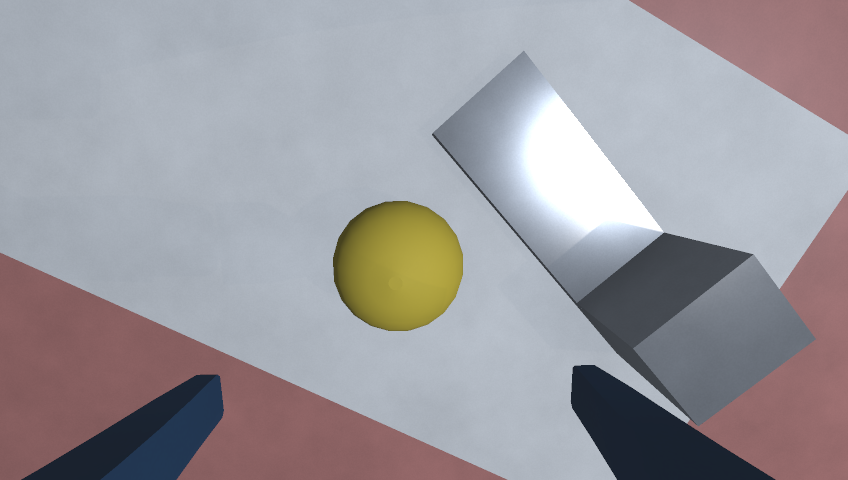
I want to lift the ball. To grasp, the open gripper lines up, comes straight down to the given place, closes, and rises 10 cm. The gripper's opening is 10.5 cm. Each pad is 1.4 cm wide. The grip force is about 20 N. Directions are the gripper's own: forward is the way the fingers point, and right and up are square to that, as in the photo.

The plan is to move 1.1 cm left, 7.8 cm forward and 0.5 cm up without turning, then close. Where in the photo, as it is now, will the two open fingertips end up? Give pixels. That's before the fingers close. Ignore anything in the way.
[276, 295] and [488, 290]

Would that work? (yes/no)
yes

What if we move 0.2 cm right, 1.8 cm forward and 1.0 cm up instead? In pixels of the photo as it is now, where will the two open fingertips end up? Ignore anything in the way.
[251, 337] and [559, 329]
